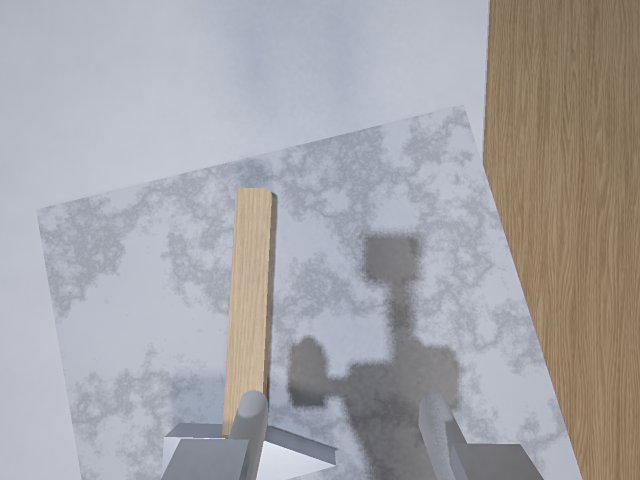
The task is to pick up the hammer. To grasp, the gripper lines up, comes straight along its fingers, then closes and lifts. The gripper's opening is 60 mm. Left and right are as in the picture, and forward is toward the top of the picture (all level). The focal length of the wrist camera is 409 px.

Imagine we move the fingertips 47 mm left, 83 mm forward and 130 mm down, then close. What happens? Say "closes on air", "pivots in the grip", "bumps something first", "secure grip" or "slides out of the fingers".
pivots in the grip

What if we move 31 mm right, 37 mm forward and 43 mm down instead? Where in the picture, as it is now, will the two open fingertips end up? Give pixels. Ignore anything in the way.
[340, 311] and [457, 313]

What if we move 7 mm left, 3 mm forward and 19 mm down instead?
[257, 390] and [392, 393]

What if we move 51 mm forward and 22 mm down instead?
[275, 283] and [404, 285]

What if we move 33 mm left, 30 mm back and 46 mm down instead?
[213, 446] and [333, 448]
